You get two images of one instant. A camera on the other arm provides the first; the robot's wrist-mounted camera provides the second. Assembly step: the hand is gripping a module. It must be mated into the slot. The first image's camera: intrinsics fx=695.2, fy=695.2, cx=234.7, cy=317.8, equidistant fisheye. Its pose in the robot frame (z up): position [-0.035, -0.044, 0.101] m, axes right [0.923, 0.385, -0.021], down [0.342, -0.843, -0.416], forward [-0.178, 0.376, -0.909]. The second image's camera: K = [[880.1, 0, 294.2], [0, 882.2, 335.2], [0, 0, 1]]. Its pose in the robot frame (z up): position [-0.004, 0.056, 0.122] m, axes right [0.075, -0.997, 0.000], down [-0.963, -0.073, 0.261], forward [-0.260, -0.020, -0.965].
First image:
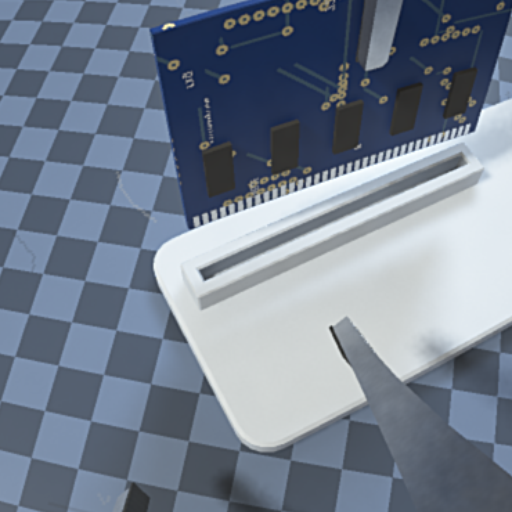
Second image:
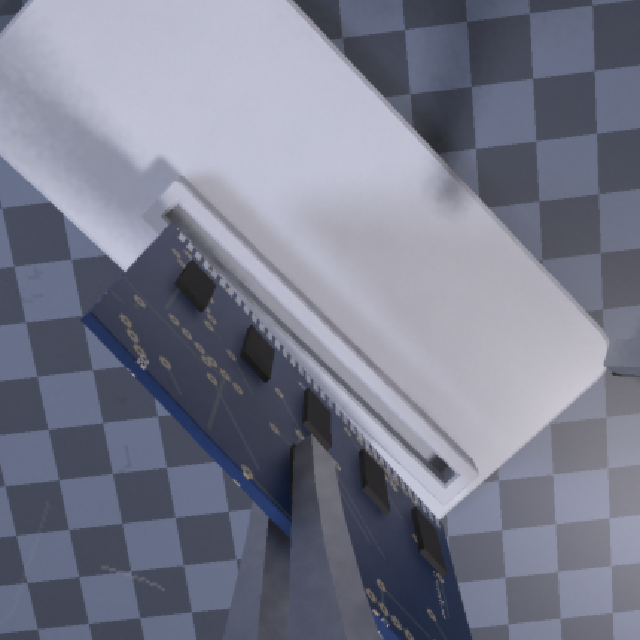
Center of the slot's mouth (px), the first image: (343, 210)
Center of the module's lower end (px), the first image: (340, 173)
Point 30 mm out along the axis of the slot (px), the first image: (359, 129)
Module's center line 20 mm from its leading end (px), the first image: (347, 112)
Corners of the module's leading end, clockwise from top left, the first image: (192, 222), (466, 129), (469, 133), (195, 228)
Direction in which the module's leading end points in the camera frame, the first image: [0.05, 0.45, 0.89]
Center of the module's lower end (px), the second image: (310, 383)
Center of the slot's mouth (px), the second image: (316, 350)
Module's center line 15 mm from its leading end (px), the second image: (309, 416)
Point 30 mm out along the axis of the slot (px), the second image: (321, 404)
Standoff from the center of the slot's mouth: 12 mm
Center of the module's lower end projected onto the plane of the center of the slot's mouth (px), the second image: (309, 363)
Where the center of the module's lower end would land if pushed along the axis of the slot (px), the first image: (335, 203)
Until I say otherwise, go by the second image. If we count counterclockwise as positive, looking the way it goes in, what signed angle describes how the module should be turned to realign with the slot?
5°
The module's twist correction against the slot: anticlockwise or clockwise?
The twist correction is anticlockwise.
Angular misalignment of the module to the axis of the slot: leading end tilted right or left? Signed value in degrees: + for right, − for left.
2
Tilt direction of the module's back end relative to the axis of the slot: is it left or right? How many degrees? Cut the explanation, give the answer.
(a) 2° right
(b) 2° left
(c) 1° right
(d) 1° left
b
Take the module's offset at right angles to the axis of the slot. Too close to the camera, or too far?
Too far.
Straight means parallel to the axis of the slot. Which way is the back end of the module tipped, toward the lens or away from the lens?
Away from the lens
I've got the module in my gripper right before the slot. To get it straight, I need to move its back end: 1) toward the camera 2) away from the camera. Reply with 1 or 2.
1
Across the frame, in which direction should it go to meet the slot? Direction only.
right
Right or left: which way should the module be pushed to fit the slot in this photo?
It should be pushed to the right.
